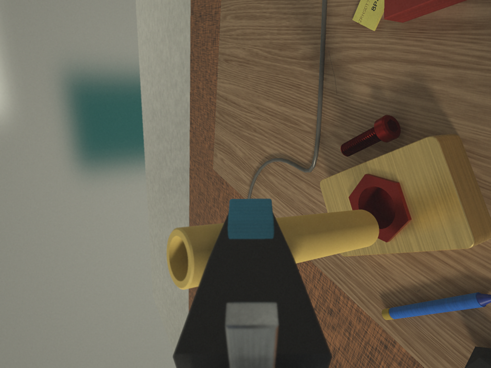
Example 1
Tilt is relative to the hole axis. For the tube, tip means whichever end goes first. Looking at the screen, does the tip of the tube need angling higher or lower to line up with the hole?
Higher
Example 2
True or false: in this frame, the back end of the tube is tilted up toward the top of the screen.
True
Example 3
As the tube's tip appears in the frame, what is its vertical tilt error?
Tip tilted down
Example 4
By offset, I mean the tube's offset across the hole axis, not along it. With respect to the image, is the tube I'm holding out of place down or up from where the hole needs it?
down
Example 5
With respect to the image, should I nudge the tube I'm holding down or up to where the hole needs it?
up
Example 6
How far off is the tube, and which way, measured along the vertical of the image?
10.8 mm toward the bottom
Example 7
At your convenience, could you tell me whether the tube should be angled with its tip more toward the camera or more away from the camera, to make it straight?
Toward
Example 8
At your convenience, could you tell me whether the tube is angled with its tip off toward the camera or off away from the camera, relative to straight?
Away
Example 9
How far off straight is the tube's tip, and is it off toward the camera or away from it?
11°, away from the camera
